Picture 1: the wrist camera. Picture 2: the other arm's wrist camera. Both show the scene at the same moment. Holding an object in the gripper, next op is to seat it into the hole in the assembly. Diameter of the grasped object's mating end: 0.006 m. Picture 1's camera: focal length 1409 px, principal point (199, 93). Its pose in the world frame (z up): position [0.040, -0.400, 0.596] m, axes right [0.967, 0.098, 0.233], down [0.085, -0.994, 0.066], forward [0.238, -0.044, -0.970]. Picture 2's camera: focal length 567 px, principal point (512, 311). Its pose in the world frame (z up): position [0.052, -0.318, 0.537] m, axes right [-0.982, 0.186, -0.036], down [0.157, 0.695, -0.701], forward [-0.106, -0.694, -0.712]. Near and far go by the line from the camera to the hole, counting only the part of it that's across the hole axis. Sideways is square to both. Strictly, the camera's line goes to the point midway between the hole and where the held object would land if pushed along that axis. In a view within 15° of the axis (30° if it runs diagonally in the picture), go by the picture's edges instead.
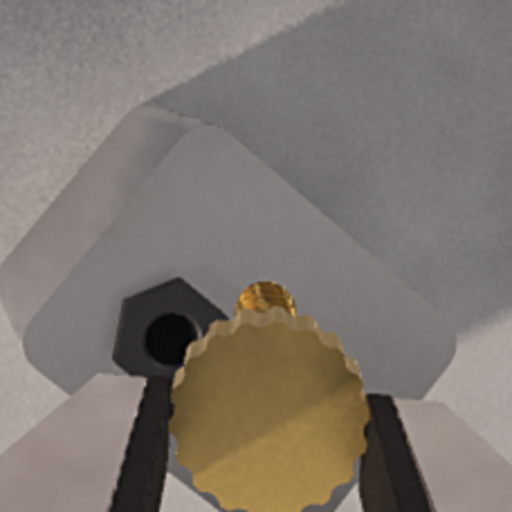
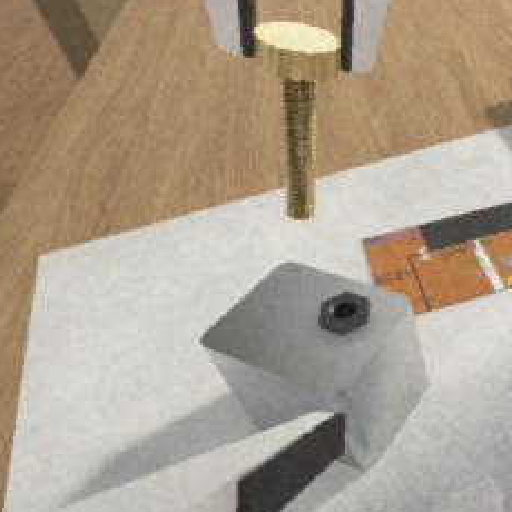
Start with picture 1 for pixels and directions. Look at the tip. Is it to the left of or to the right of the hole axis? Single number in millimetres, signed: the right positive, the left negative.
0.0
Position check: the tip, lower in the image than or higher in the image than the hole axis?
Higher
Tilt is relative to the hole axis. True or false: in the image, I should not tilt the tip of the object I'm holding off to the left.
False
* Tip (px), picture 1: (265, 309)
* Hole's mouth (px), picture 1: (172, 340)
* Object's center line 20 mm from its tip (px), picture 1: (266, 362)
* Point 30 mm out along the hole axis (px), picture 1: (233, 407)
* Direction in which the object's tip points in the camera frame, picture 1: [0.04, -0.06, 1.00]
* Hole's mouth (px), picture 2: (343, 309)
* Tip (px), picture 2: (300, 213)
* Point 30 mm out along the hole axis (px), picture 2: (313, 223)
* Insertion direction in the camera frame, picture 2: [0.04, 0.70, 0.71]
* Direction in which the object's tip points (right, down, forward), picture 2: [-0.23, 0.73, 0.64]
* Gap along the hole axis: 41.8 mm
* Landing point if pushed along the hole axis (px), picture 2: (347, 342)
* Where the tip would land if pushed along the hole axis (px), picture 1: (172, 238)
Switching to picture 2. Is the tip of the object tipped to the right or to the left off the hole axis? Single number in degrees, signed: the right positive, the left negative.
-16
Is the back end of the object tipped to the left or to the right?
right
